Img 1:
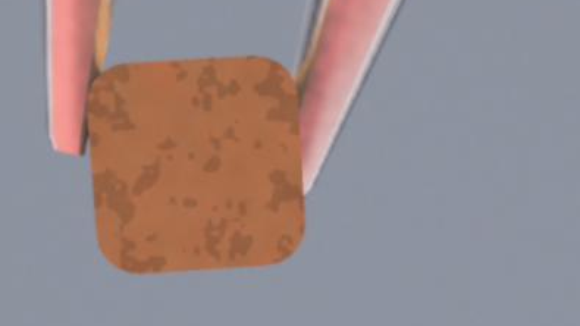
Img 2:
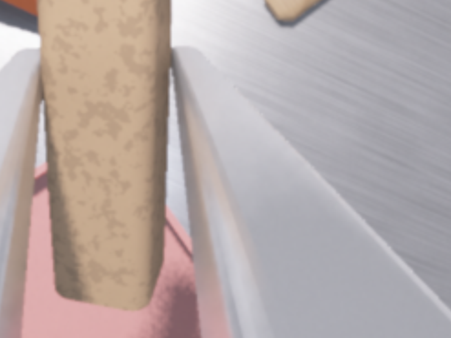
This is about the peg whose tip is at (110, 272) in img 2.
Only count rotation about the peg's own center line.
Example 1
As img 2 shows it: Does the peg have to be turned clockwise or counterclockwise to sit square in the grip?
counterclockwise

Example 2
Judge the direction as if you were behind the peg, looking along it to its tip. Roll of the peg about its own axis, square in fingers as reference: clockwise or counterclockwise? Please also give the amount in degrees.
clockwise, 16°

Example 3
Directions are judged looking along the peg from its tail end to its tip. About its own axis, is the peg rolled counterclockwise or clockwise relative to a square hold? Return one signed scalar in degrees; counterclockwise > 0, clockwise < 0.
-16
